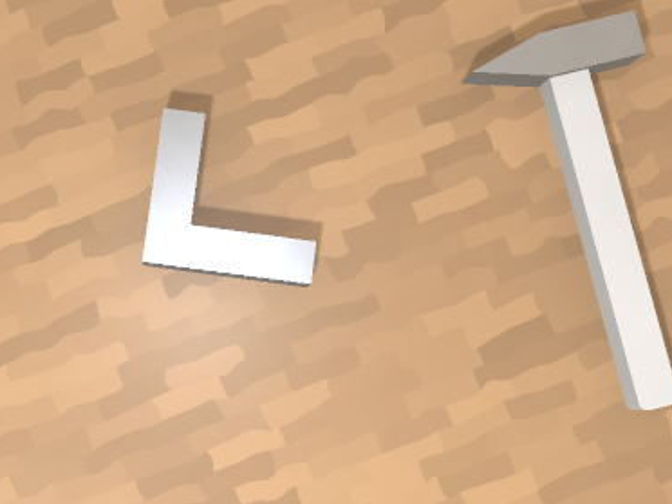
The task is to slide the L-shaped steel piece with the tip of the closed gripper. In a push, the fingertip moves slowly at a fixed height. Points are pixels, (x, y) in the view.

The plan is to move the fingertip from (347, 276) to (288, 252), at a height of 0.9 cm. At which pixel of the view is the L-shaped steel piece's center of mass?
(207, 219)

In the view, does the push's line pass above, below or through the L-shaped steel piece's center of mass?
Through it

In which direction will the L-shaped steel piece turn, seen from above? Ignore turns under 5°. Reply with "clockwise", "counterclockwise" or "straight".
straight
